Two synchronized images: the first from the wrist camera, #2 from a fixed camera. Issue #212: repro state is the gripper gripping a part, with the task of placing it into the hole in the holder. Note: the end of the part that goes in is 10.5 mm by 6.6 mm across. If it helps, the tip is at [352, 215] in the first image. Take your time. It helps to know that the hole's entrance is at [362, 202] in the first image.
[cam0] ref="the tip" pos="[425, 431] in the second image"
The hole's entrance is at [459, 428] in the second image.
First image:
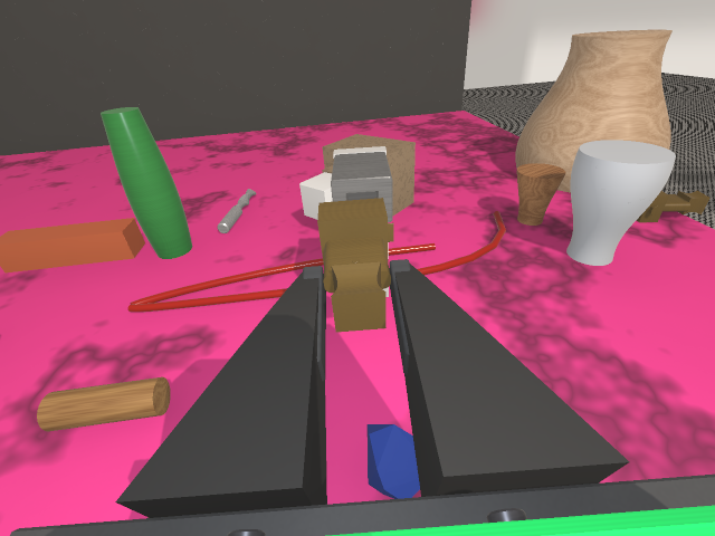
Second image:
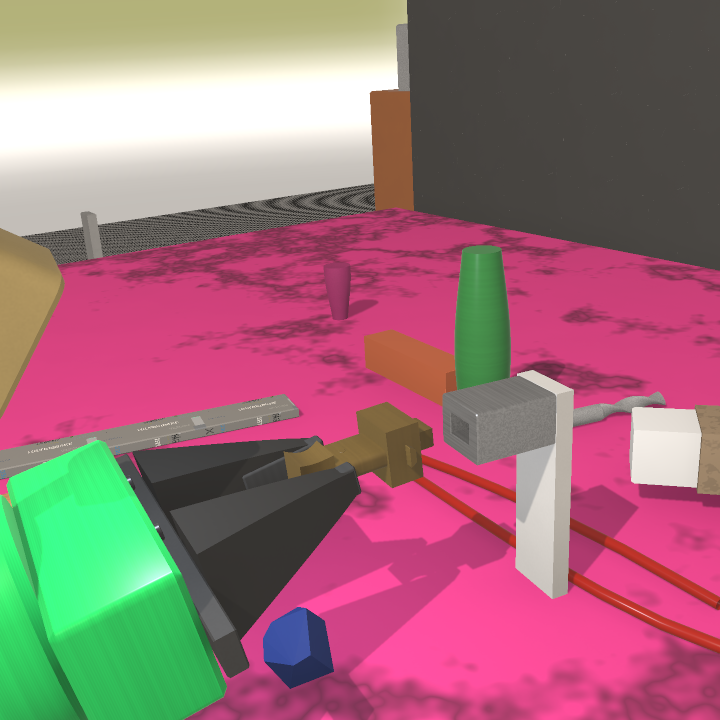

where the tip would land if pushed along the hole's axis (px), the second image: [453, 424]

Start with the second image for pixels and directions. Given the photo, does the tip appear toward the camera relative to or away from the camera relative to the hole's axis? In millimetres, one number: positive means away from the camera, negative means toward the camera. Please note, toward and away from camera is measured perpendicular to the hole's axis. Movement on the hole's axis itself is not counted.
3.4

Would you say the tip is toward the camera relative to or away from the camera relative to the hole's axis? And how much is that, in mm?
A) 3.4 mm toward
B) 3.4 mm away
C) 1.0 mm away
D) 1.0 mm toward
B

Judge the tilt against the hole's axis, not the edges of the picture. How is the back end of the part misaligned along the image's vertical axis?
Tilted down
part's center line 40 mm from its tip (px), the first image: [358, 291]
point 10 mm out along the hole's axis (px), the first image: [363, 213]

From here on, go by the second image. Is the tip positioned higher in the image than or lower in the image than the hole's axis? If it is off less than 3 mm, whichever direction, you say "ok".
ok

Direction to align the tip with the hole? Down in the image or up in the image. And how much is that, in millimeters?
down, 2.0 mm
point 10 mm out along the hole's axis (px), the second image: [433, 435]
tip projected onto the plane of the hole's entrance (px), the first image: [352, 202]

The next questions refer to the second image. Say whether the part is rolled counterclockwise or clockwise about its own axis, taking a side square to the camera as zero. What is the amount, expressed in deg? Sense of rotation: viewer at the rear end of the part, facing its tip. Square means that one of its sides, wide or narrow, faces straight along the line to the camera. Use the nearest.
clockwise, 30 degrees
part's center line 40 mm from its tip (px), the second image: [317, 468]
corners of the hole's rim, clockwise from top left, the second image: [450, 412], [468, 424], [468, 445], [450, 433]
